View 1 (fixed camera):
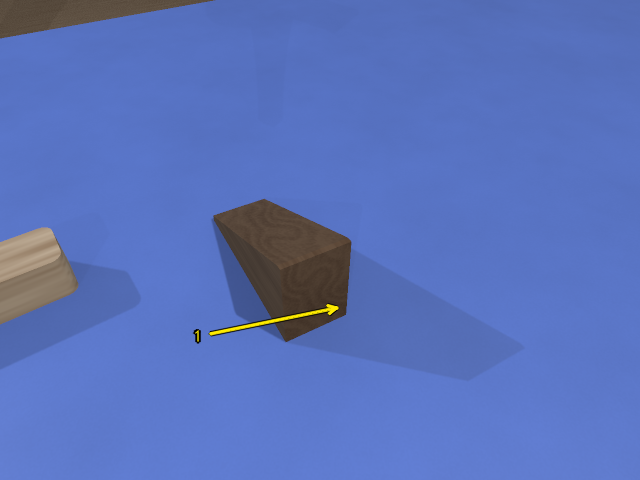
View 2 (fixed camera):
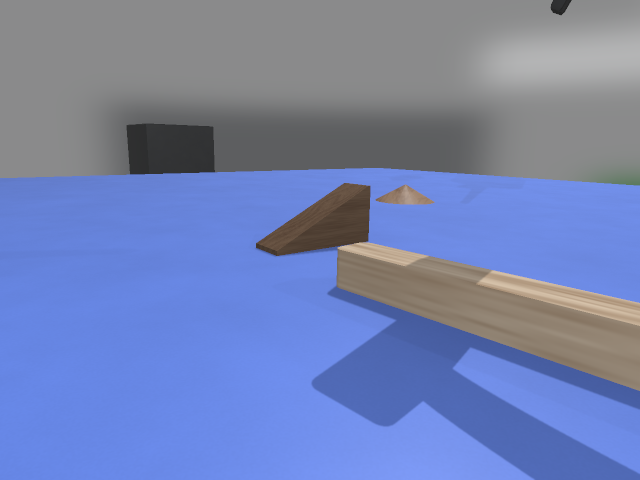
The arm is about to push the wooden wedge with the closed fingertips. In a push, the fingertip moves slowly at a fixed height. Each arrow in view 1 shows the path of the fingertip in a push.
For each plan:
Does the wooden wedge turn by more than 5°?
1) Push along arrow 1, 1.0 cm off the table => Yes.
